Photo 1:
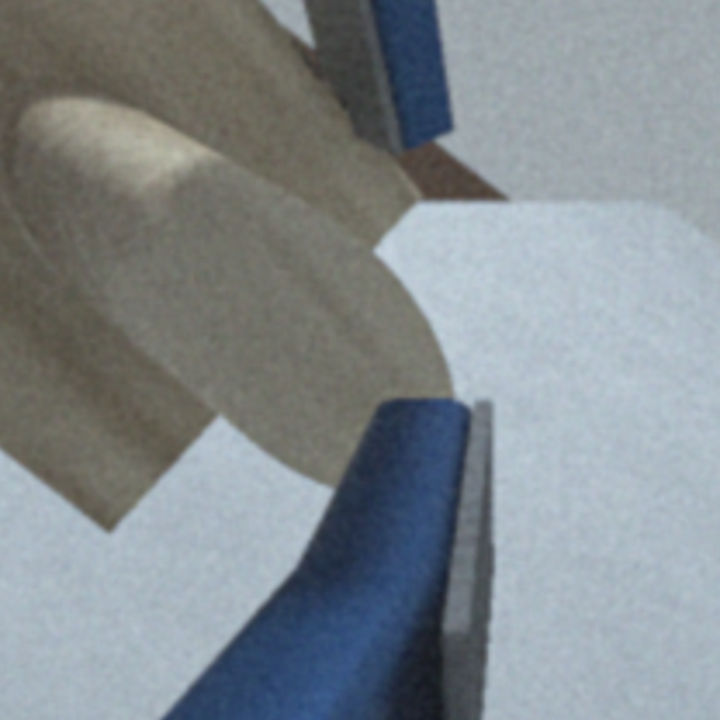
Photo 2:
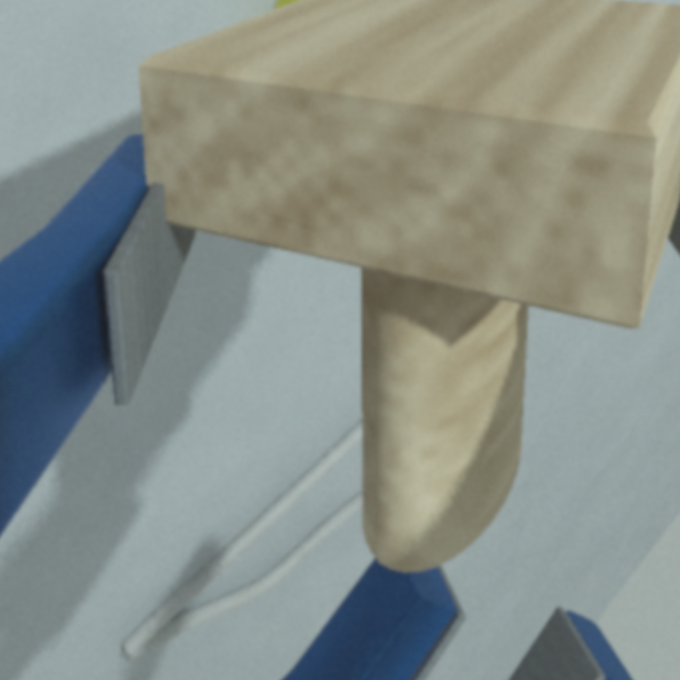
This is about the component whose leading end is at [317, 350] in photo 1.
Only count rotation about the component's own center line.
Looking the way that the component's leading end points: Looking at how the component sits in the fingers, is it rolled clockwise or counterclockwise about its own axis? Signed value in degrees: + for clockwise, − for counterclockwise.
25.3
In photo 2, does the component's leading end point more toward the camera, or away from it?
away
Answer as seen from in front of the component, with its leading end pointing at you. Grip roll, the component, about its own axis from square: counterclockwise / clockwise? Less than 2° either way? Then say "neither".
counterclockwise
